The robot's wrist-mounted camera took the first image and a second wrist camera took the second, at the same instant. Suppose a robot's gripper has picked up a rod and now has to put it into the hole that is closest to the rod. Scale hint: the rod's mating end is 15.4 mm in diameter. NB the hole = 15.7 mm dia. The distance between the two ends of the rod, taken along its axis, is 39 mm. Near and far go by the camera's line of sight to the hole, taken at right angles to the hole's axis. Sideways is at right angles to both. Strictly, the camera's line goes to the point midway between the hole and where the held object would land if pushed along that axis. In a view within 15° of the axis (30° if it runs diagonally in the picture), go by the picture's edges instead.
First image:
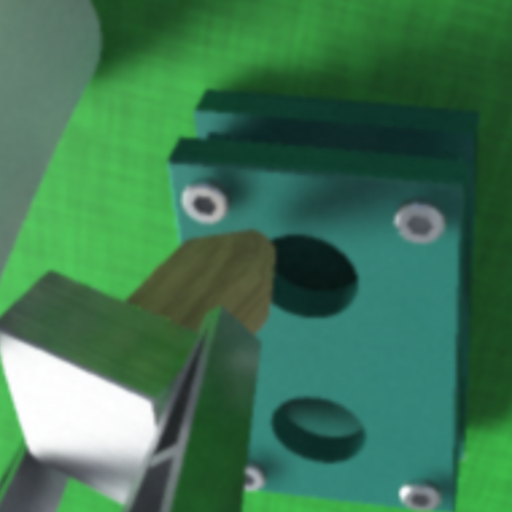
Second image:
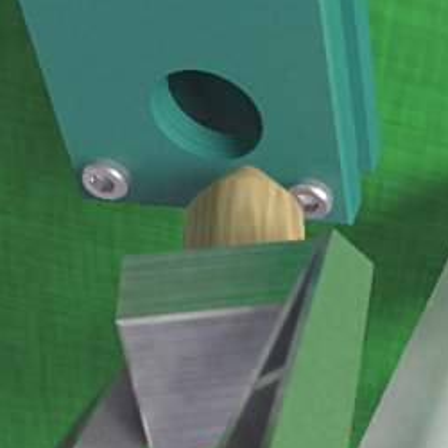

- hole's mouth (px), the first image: (305, 277)
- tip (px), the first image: (258, 246)
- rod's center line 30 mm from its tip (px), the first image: (127, 386)
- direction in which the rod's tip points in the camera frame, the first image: [0.37, -0.58, 0.72]
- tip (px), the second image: (244, 180)
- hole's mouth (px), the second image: (207, 116)
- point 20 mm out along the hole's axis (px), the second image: (150, 208)
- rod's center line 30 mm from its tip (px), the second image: (244, 330)
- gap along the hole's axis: 3.7 mm
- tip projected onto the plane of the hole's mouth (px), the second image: (253, 164)
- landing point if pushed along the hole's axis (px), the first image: (264, 229)
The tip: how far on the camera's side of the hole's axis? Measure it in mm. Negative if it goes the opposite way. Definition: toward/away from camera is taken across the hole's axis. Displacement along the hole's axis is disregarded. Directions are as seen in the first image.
+5.9
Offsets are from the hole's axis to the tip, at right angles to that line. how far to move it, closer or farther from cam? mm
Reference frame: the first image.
farther, 5.9 mm
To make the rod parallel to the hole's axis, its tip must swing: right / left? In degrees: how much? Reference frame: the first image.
left, 17°
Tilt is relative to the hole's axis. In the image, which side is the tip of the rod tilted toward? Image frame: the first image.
Right
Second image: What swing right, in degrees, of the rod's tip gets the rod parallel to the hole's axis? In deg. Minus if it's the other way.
+16
